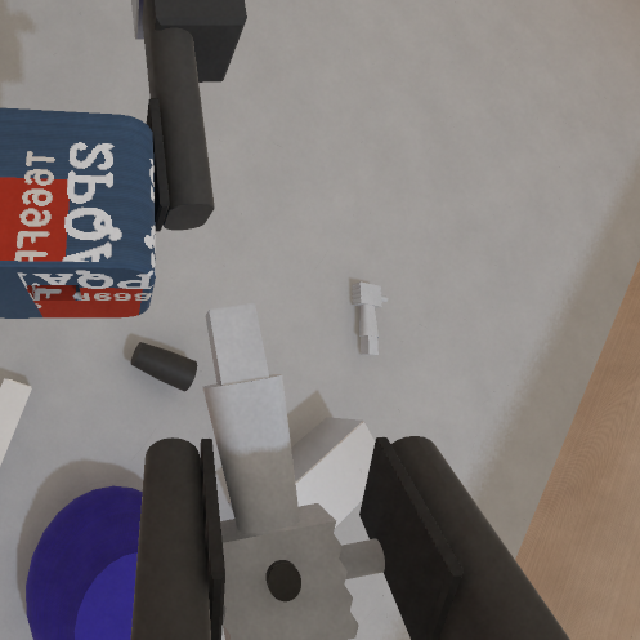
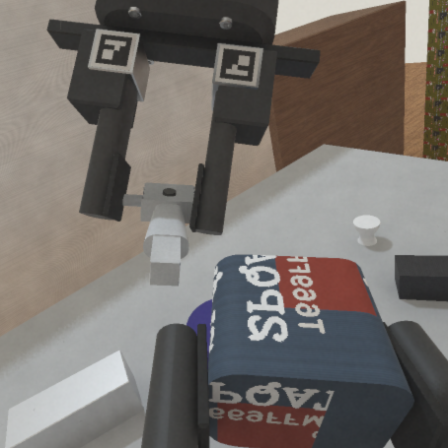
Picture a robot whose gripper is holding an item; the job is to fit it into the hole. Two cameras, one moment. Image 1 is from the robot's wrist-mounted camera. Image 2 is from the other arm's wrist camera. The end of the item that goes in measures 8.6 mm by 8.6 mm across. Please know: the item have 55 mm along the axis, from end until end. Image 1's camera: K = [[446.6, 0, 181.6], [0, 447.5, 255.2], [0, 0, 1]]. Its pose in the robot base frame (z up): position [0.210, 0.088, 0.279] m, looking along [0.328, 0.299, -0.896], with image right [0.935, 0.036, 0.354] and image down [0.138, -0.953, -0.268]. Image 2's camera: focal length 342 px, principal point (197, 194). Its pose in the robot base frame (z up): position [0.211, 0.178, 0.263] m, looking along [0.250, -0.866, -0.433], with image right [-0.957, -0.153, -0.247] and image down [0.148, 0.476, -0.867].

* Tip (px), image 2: (164, 274)
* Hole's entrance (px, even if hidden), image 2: (281, 290)
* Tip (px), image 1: (228, 308)
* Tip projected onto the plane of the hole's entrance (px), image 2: (162, 283)
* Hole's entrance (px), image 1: (55, 293)
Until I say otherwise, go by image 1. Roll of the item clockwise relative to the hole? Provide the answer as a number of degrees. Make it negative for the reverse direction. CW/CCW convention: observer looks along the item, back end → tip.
-7
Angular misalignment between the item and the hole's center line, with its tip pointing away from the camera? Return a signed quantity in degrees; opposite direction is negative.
-9
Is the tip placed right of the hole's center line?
Yes
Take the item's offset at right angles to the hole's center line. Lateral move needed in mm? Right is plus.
-32.8 mm
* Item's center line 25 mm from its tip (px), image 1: (253, 445)
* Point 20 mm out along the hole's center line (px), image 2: (274, 241)
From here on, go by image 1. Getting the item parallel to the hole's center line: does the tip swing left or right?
Right
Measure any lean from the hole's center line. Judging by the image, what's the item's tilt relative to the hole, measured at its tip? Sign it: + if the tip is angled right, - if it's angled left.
-8°
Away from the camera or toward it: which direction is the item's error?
Away from the camera.
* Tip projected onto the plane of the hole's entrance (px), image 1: (227, 292)
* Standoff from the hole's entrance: 3.2 mm
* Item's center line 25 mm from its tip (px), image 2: (167, 229)
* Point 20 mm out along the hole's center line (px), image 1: (47, 405)
